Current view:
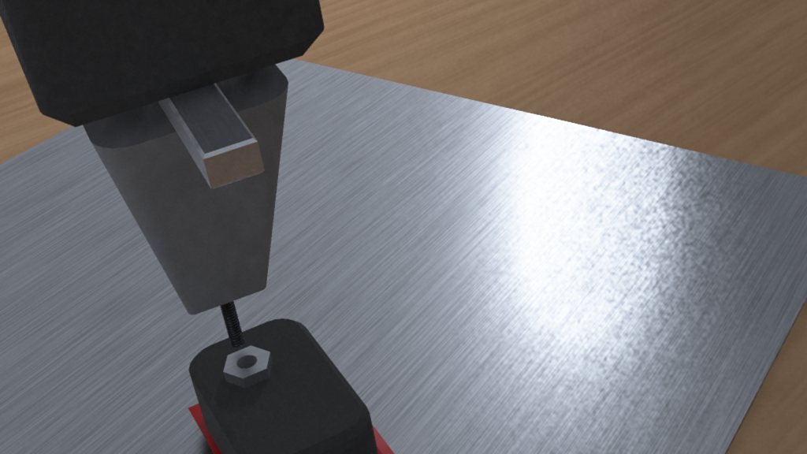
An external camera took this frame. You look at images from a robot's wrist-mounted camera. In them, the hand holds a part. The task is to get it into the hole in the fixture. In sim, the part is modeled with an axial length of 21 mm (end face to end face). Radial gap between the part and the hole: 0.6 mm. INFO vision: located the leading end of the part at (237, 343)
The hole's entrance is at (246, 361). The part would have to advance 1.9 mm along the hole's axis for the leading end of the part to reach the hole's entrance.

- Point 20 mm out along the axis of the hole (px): (225, 283)
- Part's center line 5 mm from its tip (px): (232, 324)

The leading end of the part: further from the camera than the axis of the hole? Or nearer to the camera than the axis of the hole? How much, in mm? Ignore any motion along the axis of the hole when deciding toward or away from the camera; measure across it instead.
Further, 4.3 mm

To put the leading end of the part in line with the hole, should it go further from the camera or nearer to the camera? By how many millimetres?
Nearer, 4.3 mm
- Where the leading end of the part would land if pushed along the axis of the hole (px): (239, 350)

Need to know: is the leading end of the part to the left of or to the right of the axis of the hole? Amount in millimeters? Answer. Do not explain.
Left, 0.8 mm

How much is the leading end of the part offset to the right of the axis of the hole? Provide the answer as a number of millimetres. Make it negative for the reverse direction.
-0.8
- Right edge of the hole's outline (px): (257, 358)
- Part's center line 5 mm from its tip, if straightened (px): (232, 324)
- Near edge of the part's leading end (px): (239, 347)
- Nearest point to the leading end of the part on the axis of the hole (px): (244, 354)
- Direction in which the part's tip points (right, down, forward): [0.14, 0.83, 0.54]
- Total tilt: 0°
